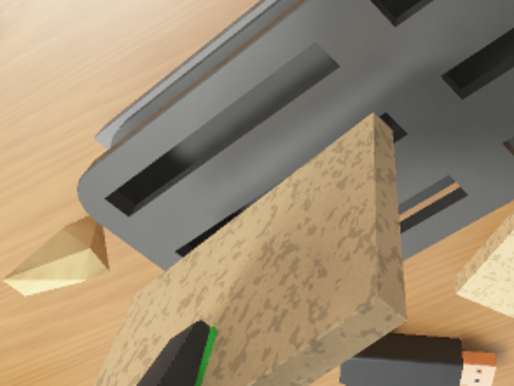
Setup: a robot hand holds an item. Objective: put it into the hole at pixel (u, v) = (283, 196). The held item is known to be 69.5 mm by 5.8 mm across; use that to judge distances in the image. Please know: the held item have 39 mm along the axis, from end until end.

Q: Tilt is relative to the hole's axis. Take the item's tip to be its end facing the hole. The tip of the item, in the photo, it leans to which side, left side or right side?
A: left
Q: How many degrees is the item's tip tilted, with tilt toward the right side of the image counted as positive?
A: -3.4°
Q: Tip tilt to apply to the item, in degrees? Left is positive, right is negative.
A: -3.4°
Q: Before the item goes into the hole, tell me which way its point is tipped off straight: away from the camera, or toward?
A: Away
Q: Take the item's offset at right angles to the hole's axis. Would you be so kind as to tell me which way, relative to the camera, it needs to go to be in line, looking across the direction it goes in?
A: Away from the camera
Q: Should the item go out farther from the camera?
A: Yes
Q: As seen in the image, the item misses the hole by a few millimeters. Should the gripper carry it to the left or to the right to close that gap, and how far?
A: To the right, 4 mm
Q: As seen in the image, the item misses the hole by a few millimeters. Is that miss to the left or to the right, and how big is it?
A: To the left, 4 mm
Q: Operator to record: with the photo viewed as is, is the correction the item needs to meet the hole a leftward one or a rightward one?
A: Rightward
